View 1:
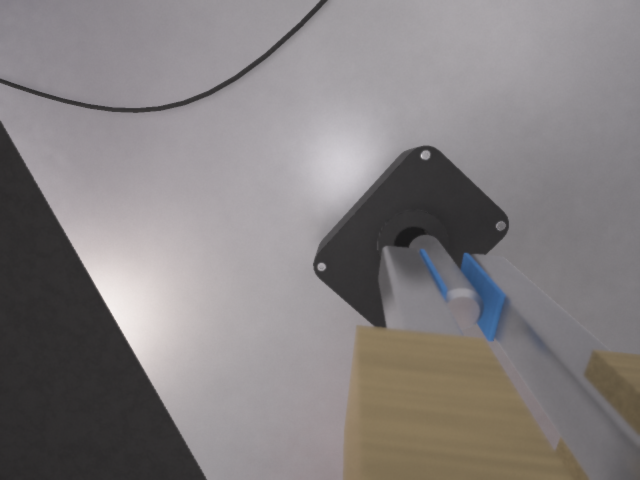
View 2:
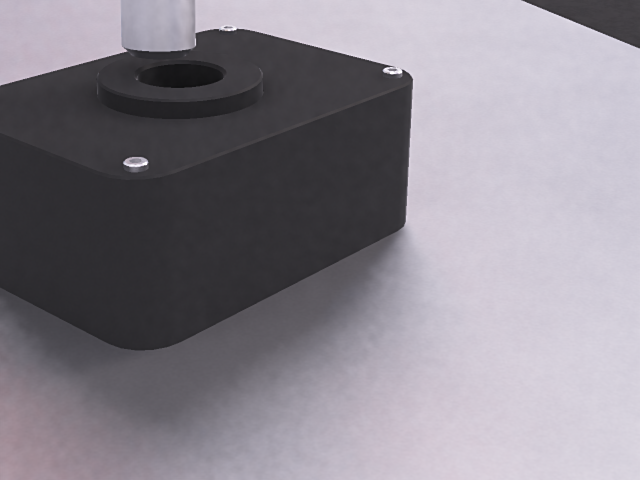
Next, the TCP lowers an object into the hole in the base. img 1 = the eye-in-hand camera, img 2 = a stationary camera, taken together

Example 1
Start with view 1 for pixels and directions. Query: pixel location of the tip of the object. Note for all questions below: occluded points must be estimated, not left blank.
[423, 248]
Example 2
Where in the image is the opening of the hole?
[413, 245]
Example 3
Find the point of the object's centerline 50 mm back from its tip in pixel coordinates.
[455, 302]
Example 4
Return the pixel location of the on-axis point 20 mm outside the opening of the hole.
[422, 256]
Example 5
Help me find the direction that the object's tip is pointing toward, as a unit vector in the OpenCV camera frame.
[0.08, -0.32, 0.94]
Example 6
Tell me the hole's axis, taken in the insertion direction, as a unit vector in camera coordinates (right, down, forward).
[0.07, -0.21, 0.98]
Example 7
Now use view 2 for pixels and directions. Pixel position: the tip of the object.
[158, 54]
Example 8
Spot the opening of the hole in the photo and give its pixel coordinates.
[180, 73]
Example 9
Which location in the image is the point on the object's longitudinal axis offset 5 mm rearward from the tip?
[158, 28]
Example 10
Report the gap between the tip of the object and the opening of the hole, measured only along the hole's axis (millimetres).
3 mm
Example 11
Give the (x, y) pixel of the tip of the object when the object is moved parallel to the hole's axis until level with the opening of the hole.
[159, 72]
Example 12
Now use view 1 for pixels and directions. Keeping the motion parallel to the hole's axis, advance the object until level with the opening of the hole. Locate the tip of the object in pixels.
[422, 247]
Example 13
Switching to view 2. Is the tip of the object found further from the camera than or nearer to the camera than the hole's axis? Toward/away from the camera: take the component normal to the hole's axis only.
further
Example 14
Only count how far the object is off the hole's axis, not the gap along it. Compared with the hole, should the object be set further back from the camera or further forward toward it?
Further forward
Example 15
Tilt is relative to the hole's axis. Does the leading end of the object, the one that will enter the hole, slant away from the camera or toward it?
toward
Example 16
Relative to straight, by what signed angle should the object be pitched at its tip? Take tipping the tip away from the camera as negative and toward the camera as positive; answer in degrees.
-6.4°
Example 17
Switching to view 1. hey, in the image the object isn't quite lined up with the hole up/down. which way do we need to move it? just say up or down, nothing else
up
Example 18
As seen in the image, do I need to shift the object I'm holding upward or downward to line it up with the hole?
upward
